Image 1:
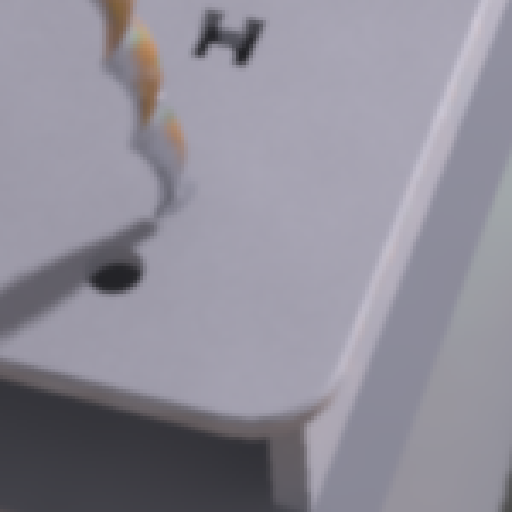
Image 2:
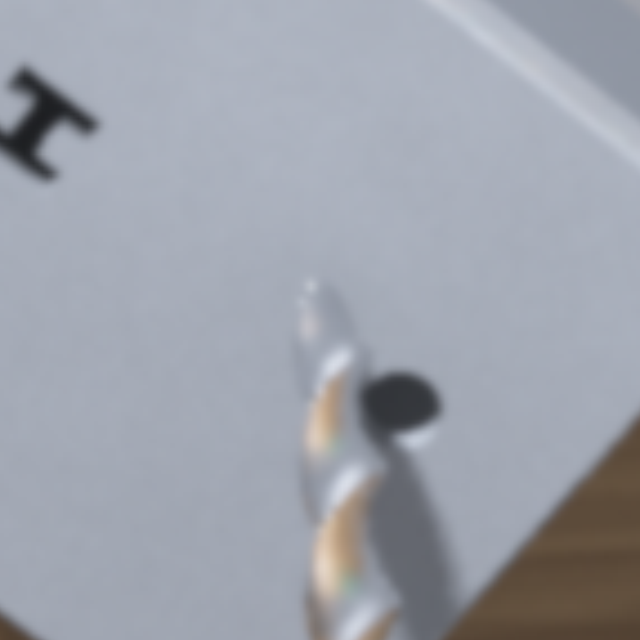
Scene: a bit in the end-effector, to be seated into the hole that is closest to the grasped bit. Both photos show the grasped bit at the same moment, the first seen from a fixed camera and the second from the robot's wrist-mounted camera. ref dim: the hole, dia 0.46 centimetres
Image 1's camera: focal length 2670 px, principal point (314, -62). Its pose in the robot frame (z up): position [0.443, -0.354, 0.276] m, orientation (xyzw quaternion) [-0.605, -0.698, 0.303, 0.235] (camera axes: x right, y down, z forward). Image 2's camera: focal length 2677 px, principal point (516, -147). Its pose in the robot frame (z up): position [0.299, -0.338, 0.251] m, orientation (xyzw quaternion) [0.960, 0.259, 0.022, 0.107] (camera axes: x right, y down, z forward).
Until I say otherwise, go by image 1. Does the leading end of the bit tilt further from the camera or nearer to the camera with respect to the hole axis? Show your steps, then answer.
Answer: If it were straight, the bit would be seen about 40° from end-on
It's seen about 32° from end-on
Its back end leans 40 - 32 = 8° nearer to the camera, so its leading end points further from the camera
Answer: further
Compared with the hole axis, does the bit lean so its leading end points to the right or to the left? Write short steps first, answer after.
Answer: Leading end at (175, 200)
20 mm back along its center line: (128, 58)
If it were straight, that would be at (154, 21)
The difference has a component of 30.9 px to the left
At about 14.06 px/mm, that's 30.9 / 14.06 = 2.2 mm
Its back end leans asin(2.2 / 20) = 6° that way, so its leading end points to the right
Answer: right
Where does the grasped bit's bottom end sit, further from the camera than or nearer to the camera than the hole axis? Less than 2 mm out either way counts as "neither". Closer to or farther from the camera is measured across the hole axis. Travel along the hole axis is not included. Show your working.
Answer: Image 1: leading end at (175, 200), hole at (114, 270)
Image 2: leading end at (330, 312), hole at (400, 410)
Let g be the gap along the axis, d the offset away from image 1's camera, and s the offset to the right in image 1
s ≈ 5.3 mm
In image 1 it looks 4.6 mm out along the axis: 0.62 g + 0.78 d - 0.02 s = 4.6
In image 2 it looks -4.4 mm across the axis (right is positive): -1.0 d + 0.09 s = -4.4
Solving: g = 1.5 mm, d = 4.9 mm
Answer: further
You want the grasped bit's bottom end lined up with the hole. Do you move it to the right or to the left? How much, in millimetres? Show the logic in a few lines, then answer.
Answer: Leading end at (175, 200), hole at (114, 270)
Gap along the axis ≈ 1.4 mm
Pushed straight in, it lands at (176, 211)
Its miss has a component of 69.2 px to the right
Scale that way ≈ 13.1 px/mm
Offset = 69.2 / 13.1 = 5.3 mm
Answer: 5.3 mm left
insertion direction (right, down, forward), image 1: [0.04, 0.71, 0.71]
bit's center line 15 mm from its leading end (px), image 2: (342, 470)
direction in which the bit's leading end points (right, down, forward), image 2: [-0.10, -0.35, 0.93]
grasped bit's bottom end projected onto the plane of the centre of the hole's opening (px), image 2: (332, 302)
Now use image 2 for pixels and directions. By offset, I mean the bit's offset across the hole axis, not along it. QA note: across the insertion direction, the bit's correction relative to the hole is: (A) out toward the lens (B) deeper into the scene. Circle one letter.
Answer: B
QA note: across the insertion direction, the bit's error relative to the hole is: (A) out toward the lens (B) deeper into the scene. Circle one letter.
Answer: A
